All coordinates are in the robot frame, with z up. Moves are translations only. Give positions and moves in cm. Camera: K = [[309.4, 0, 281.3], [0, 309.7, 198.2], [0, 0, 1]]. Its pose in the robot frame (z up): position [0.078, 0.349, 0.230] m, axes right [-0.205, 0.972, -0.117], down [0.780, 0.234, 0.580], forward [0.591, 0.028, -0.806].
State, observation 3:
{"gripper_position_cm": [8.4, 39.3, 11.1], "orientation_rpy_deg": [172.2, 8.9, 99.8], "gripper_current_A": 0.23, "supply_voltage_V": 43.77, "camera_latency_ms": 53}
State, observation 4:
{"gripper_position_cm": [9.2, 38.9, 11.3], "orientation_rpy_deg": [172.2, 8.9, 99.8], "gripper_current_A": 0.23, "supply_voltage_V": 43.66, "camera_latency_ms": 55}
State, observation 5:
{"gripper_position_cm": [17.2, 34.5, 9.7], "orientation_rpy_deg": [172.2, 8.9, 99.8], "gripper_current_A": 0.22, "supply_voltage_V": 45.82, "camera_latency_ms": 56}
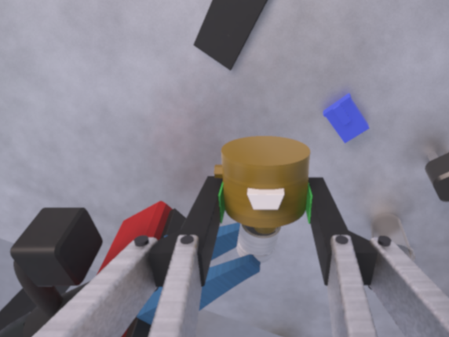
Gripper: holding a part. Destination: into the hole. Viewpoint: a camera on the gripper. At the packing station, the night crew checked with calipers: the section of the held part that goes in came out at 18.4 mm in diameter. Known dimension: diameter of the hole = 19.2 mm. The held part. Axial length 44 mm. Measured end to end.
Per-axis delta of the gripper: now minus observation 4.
[8.0, -4.4, -1.6]
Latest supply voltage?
45.82 V
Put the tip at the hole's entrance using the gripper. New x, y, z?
[17.3, 34.2, 9.2]
